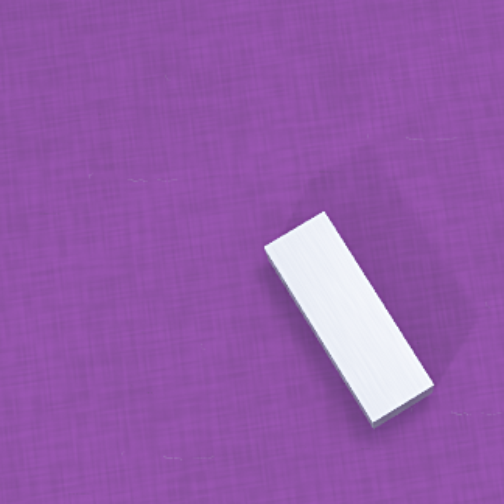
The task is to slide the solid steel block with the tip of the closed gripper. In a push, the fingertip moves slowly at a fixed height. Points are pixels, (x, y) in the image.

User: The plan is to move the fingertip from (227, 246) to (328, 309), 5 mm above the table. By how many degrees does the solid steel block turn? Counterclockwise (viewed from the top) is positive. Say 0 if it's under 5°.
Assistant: -14
